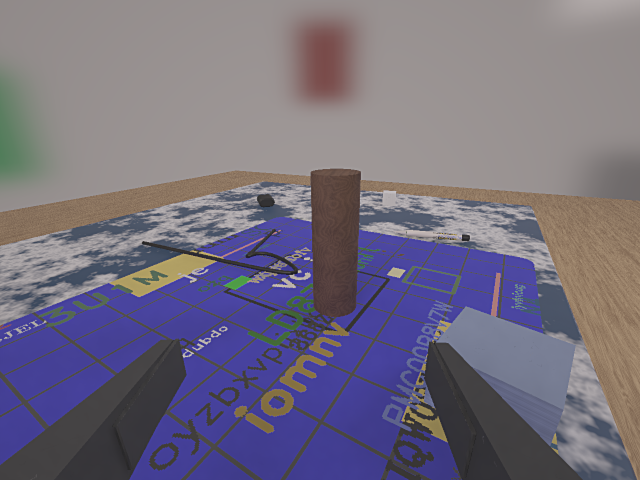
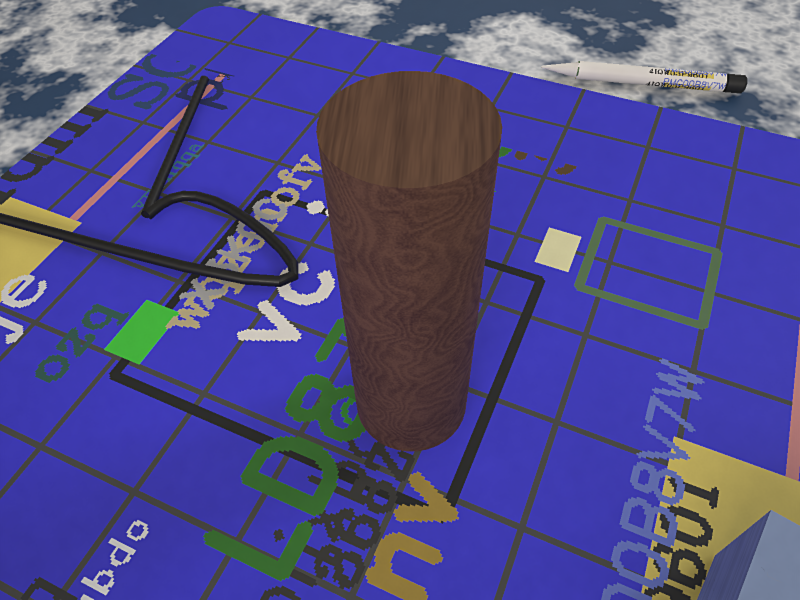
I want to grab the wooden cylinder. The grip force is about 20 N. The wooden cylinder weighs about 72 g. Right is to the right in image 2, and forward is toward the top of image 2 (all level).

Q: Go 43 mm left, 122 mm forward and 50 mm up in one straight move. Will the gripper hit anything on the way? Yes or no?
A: Yes
